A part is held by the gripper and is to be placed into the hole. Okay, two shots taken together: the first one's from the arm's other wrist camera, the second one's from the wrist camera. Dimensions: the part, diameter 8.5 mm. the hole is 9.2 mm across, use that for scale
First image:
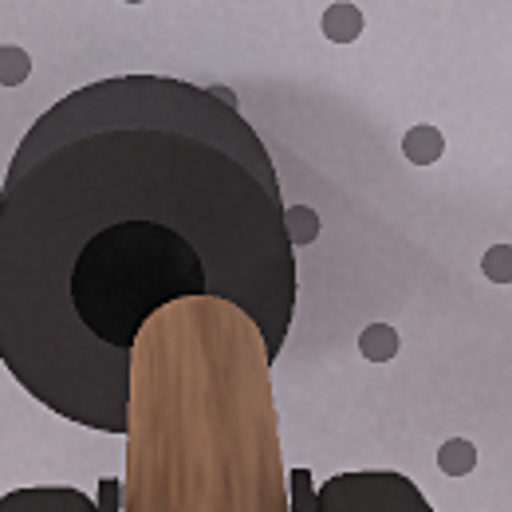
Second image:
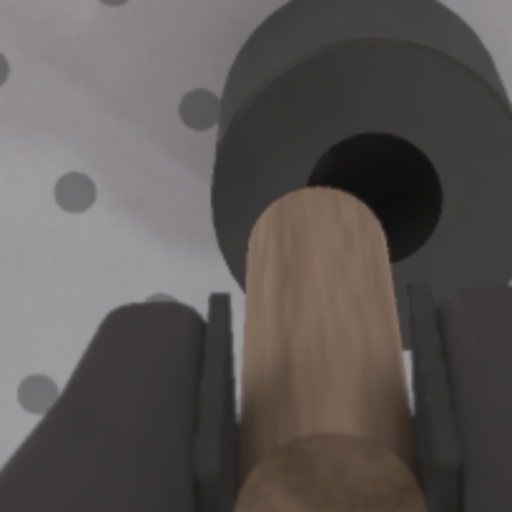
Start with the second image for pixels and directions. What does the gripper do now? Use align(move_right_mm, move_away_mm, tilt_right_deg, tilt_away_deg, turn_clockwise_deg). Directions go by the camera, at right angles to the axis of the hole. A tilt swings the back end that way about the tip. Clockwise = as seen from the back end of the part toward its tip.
align(3.9, 1.1, 0, 0, 0)
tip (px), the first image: [199, 360]
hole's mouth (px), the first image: [138, 285]
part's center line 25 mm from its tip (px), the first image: [205, 500]
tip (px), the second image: [317, 255]
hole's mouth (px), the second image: [373, 199]
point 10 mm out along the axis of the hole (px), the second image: [379, 241]
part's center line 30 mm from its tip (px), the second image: [326, 433]
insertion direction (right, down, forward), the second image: [-0.01, -0.18, 0.98]
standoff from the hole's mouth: 1.54 cm
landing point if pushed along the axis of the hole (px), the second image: [314, 189]
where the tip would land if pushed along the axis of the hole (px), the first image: [195, 295]
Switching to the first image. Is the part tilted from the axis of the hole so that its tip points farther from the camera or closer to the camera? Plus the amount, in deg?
0°
